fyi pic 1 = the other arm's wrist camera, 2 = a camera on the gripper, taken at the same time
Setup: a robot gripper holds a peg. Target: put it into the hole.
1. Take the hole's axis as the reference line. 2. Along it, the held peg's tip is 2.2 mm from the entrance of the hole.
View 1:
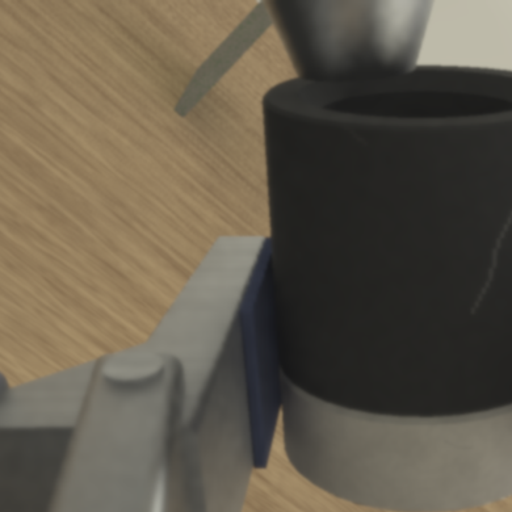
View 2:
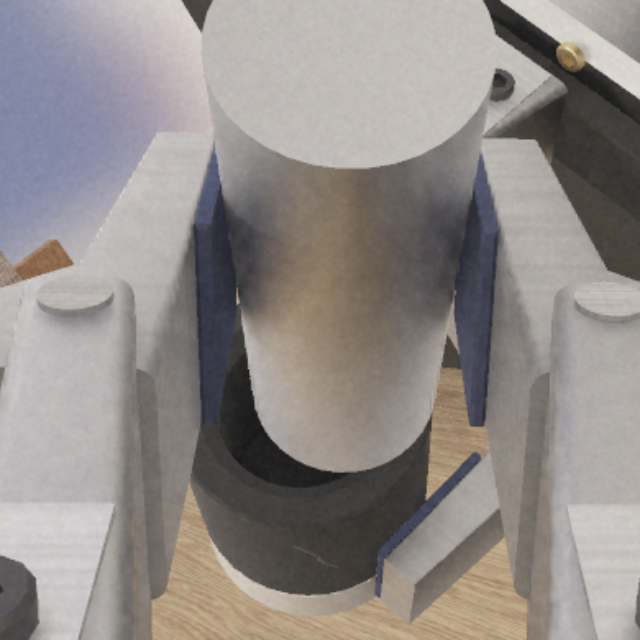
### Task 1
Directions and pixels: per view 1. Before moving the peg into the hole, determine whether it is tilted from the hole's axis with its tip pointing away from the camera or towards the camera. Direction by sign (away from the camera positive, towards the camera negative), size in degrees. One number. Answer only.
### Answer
-1
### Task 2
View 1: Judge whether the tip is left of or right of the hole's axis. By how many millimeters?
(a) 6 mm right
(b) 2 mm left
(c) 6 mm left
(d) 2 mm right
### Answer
c
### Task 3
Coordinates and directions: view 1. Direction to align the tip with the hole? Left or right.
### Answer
Right
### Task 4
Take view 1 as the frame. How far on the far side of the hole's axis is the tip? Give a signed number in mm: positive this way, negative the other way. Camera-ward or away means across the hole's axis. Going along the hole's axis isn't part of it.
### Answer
-1
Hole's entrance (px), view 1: (422, 91)
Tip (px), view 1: (356, 70)
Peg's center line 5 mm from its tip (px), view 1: (352, 18)
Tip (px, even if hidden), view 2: (344, 422)
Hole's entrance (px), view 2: (302, 399)
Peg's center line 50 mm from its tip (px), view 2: (347, 216)
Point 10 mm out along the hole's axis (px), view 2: (297, 364)
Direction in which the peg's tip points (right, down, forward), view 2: [-0.06, 0.47, 0.88]
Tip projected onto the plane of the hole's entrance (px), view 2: (344, 429)
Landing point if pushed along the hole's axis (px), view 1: (357, 92)
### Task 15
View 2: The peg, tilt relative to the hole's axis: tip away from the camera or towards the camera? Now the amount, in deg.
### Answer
Away, 3 deg
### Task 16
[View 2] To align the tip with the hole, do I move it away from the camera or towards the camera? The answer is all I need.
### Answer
Away
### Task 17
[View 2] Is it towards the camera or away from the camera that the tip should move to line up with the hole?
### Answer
Away
